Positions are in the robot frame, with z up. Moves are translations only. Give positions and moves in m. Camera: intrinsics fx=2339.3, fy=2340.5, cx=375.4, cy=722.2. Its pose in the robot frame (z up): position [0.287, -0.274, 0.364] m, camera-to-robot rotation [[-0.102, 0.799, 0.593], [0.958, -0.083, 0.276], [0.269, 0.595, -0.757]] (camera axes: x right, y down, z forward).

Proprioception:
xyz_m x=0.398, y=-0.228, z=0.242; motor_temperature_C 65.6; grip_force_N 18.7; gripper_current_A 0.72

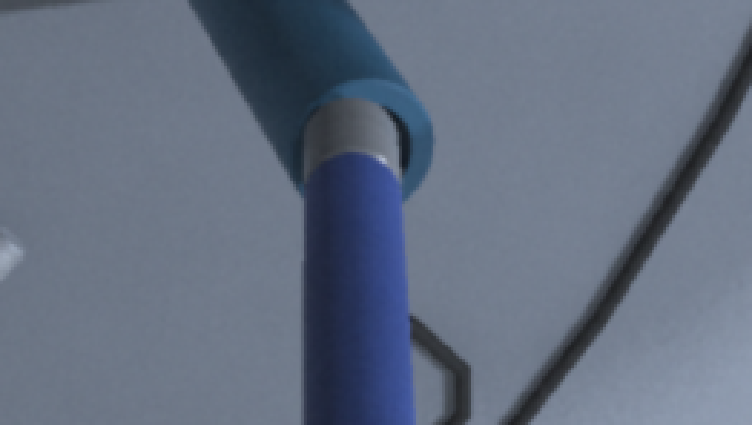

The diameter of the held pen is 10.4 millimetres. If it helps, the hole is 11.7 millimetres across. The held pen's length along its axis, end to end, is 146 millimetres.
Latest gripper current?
0.72 A

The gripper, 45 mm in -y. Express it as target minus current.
x=0.000, y=-0.045, z=0.000

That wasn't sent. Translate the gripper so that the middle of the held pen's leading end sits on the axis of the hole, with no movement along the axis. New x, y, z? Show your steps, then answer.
Now at x=0.398, y=-0.228, z=0.242
Move by x=0.002, y=0.002, z=0.000
x: 0.398 + 0.002 = 0.400
y: -0.228 + 0.002 = -0.226
z: 0.242 + 0.000 = 0.242
Answer: x=0.400, y=-0.226, z=0.242
